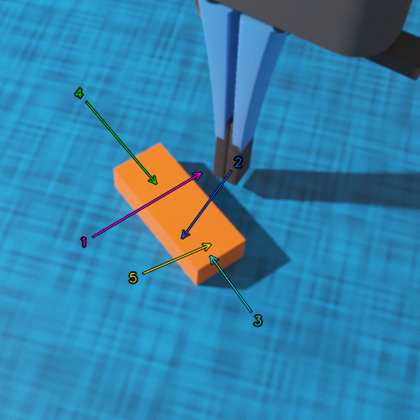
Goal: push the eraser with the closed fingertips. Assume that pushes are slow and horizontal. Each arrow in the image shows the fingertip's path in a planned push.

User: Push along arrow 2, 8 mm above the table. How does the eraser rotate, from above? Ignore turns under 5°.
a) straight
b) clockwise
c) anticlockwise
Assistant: b
